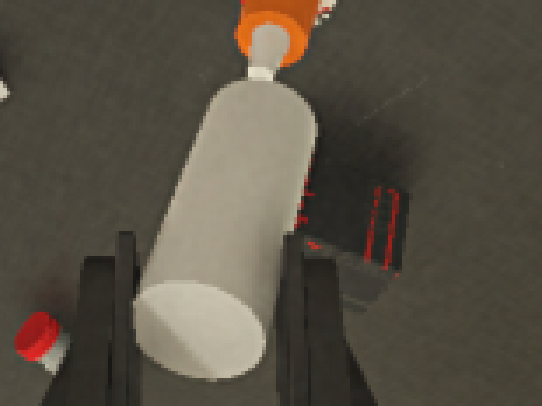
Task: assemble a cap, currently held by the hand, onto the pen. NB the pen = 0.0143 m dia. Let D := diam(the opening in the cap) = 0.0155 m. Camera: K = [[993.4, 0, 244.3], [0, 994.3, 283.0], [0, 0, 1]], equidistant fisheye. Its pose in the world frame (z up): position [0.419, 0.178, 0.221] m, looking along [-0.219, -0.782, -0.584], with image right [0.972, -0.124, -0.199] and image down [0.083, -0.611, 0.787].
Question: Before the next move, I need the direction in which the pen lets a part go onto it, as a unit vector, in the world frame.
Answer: [0.00, 0.00, -1.00]
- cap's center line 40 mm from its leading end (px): (206, 297)
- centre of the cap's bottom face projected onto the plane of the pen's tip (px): (277, 65)

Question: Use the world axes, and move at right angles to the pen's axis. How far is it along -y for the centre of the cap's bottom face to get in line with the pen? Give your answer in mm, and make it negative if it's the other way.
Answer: 2.3

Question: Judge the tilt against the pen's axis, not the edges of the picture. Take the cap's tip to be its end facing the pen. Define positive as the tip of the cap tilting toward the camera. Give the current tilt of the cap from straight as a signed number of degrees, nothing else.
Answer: -9
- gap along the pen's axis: 14.6 mm

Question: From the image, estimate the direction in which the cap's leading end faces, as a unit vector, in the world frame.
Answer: [-0.02, -0.16, -0.99]
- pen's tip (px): (260, 75)
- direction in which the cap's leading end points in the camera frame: [0.19, -0.68, 0.70]
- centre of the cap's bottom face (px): (261, 124)

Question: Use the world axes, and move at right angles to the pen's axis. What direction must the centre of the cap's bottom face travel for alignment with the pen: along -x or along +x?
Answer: -x
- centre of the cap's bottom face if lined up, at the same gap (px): (243, 133)

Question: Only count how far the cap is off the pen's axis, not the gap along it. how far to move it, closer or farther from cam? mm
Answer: farther, 3.2 mm

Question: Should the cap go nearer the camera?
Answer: No
